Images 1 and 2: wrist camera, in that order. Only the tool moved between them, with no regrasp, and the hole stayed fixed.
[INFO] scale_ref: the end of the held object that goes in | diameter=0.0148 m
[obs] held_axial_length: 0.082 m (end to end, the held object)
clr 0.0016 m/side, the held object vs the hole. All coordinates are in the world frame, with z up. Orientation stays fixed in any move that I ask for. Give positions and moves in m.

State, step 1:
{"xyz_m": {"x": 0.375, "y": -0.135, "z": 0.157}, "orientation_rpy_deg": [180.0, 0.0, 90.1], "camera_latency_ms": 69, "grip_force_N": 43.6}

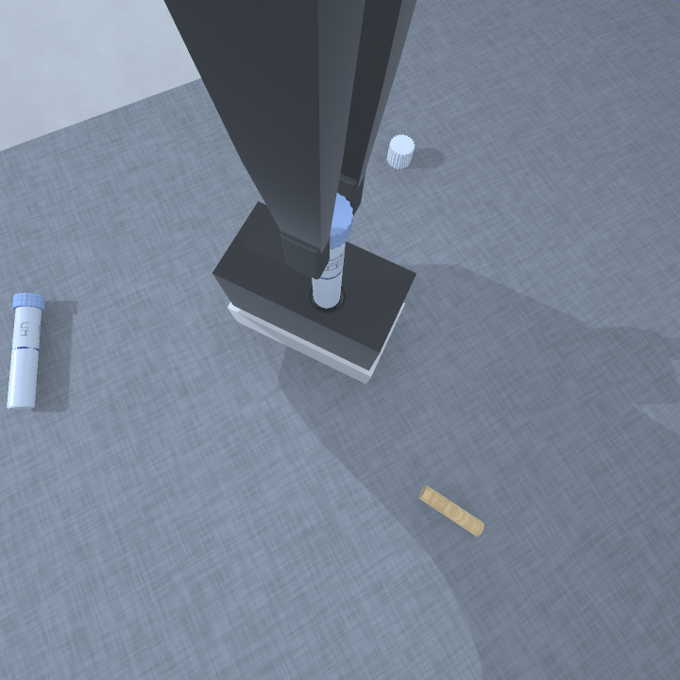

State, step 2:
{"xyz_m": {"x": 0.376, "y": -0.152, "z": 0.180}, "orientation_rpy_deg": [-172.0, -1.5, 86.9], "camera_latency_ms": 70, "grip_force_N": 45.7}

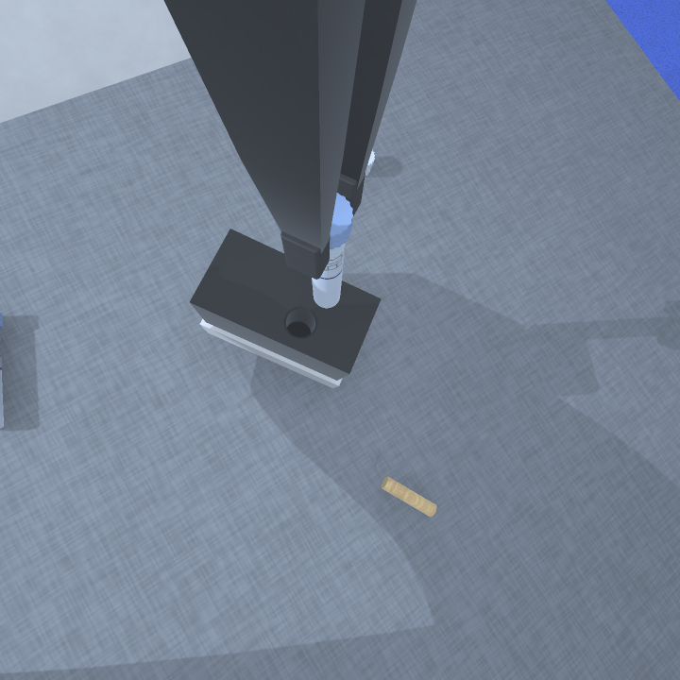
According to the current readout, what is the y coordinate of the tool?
-0.152 m

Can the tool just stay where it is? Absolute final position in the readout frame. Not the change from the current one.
{"x": 0.376, "y": -0.152, "z": 0.180}

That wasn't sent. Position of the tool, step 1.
{"x": 0.375, "y": -0.135, "z": 0.157}
